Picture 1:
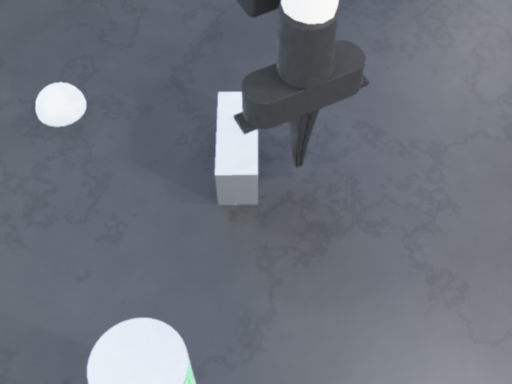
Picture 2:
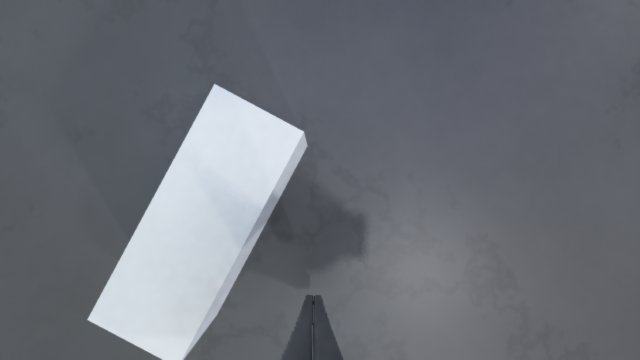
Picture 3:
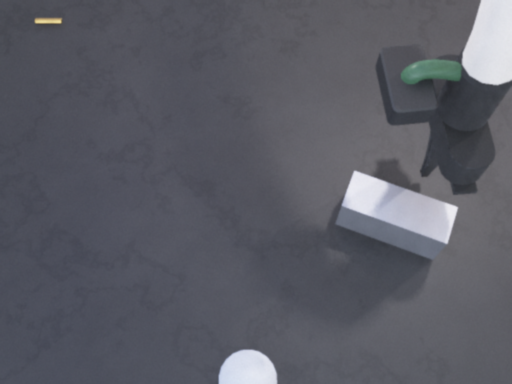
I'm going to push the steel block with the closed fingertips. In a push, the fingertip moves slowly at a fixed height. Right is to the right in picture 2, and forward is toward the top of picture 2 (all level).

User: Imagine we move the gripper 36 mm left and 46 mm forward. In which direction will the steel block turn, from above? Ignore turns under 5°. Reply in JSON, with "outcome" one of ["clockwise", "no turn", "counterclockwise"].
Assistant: {"outcome": "counterclockwise"}

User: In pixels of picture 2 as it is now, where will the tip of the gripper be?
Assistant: (240, 208)

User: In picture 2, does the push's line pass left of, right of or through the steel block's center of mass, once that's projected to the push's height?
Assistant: Right of it
